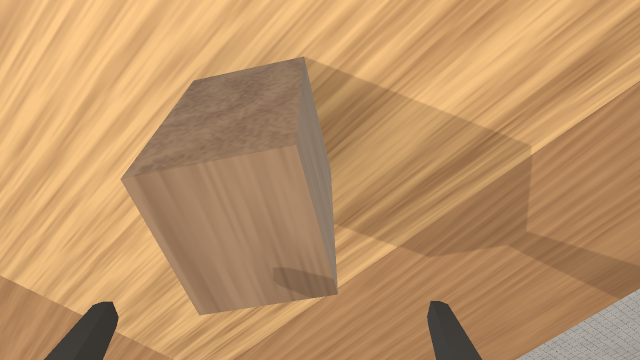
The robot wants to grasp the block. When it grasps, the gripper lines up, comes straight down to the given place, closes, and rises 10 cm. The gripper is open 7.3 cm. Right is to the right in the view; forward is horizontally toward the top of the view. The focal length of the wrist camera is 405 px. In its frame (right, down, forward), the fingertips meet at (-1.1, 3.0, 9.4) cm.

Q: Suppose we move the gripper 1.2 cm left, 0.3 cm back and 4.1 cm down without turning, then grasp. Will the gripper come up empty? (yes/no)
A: no
